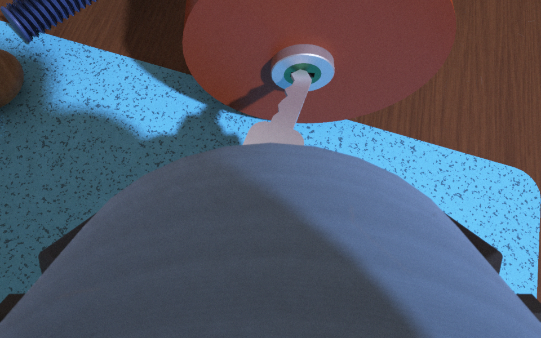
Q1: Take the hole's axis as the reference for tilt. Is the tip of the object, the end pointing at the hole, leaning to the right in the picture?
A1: Yes
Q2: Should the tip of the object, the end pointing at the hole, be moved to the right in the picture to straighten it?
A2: No
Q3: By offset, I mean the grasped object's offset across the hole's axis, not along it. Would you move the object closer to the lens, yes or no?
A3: No
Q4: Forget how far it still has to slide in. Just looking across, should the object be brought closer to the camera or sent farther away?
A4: farther away
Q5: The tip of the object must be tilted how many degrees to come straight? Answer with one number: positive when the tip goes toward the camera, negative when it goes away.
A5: +3°
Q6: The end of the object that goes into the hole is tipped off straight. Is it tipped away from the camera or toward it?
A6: away
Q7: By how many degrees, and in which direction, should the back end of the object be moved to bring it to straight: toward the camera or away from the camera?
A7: 3°, away from the camera
